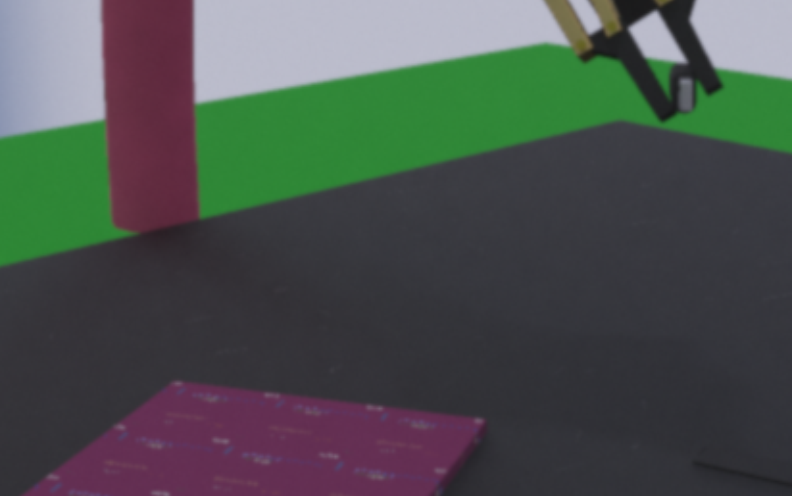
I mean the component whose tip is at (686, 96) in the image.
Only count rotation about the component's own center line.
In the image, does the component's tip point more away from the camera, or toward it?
toward
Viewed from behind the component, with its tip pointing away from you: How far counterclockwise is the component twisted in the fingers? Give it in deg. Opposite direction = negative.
31
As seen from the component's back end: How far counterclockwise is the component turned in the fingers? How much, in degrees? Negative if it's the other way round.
31
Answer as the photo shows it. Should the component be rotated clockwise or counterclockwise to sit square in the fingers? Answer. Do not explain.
counterclockwise
